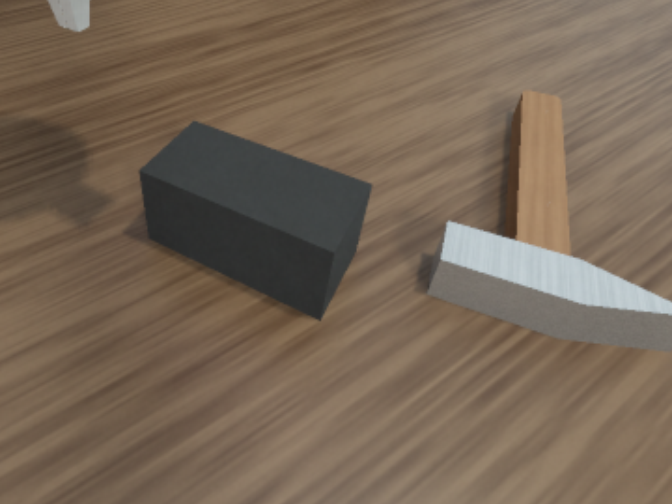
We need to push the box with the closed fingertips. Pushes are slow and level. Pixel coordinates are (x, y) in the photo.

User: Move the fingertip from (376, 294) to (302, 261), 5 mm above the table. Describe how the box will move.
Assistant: It slides along with almost no turn.
